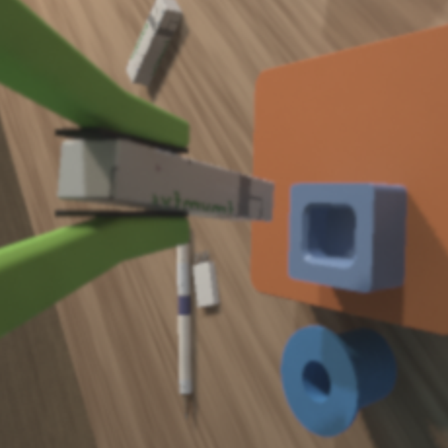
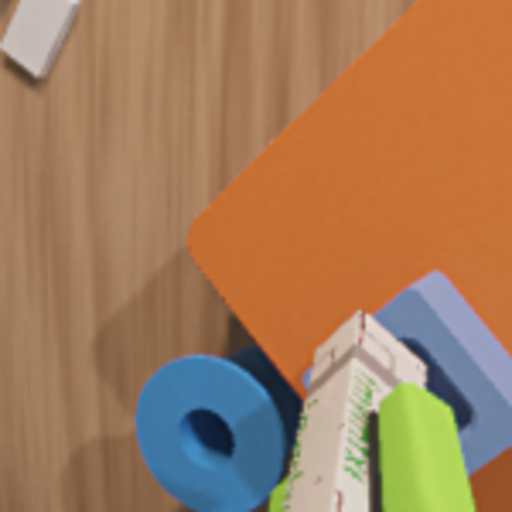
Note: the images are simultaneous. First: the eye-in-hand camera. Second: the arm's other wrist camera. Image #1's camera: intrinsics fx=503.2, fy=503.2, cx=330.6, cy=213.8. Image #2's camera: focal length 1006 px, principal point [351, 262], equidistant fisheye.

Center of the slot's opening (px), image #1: [327, 234]
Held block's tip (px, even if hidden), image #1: [251, 201]
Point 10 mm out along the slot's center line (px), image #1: [304, 235]
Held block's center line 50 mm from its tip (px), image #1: [116, 175]
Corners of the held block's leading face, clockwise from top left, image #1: [232, 184], [274, 183], [271, 220], [229, 219]
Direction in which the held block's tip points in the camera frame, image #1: [0.40, 0.09, 0.91]
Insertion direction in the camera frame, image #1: [0.69, 0.00, 0.73]
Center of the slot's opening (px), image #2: [411, 404]
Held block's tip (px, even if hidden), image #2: [370, 359]
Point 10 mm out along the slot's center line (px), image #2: [394, 421]
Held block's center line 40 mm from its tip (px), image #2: [356, 494]
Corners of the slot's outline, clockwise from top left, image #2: [348, 386], [408, 338], [476, 421], [413, 467]
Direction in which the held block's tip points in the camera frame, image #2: [0.06, -0.36, 0.93]
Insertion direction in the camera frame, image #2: [0.36, -0.18, 0.91]
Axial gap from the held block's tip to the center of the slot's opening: 0.0207 m
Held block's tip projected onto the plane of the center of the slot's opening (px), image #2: [408, 329]
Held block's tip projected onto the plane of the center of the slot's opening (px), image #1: [303, 203]

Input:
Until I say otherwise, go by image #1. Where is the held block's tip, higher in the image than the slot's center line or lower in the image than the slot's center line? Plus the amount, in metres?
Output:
Higher, 0.0099 m

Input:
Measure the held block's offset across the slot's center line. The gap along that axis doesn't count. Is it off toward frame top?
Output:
Yes

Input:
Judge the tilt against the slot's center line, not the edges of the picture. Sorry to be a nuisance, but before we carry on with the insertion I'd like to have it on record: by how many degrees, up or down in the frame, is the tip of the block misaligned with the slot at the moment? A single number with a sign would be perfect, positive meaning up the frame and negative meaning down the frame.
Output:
-4.7°

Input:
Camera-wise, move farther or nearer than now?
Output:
Nearer

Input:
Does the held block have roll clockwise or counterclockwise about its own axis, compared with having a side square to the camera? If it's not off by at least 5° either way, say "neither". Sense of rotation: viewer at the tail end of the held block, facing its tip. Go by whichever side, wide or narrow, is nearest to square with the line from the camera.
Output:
Counterclockwise

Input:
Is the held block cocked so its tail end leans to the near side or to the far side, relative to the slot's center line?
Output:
Near side

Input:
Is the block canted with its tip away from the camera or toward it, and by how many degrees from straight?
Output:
Tip away from the camera, 19.6°

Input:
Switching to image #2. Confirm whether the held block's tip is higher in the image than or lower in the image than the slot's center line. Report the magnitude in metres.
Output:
Higher, 0.0147 m

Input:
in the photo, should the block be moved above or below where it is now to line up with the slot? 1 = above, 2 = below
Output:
2
